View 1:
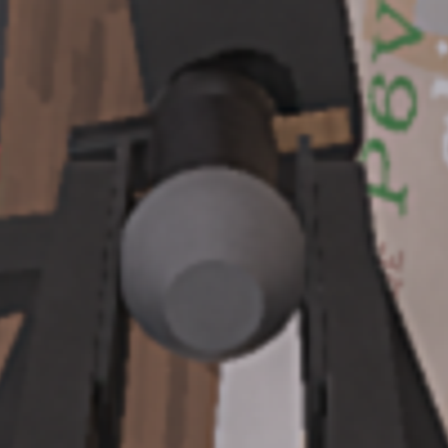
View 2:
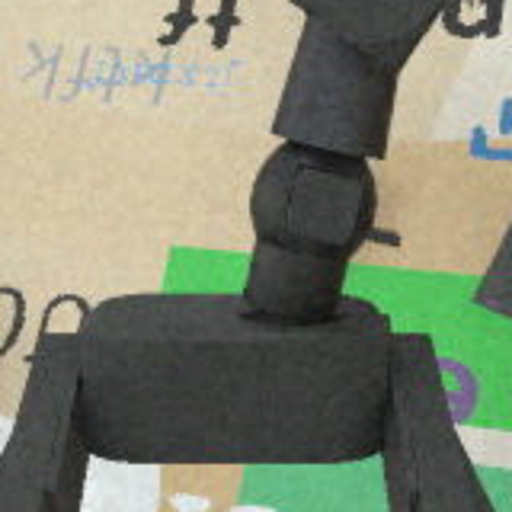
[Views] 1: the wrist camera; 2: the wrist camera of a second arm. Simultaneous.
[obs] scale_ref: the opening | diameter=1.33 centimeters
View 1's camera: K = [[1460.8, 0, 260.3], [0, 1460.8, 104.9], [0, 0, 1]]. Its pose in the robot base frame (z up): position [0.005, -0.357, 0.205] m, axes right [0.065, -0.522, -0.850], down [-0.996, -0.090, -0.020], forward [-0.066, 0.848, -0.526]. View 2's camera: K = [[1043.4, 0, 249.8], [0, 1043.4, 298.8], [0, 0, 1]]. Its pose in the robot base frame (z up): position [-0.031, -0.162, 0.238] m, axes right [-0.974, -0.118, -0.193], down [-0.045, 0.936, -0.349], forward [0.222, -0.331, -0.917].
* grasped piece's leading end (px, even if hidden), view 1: [212, 103]
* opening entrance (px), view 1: [244, 104]
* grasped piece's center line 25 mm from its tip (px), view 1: [212, 171]
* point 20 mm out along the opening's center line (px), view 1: [241, 116]
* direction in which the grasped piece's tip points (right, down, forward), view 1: [-0.03, -0.28, 0.96]
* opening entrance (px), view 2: [292, 313]
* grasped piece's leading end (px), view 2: [288, 309]
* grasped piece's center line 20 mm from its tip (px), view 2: [325, 152]
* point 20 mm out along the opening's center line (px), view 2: [294, 157]
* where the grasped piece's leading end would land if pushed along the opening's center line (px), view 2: [288, 319]
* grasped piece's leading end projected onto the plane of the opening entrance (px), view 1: [212, 103]

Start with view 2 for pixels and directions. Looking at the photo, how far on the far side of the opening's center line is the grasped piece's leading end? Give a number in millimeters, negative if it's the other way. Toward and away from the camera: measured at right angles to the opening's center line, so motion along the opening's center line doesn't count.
-3.8

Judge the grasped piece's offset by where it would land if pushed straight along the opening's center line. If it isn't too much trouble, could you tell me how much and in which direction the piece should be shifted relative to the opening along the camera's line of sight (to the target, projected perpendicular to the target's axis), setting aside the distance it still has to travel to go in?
3.8 mm away from the camera

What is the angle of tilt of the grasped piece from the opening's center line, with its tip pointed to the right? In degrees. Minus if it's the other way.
-12.8

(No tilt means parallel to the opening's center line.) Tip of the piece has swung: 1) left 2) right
1
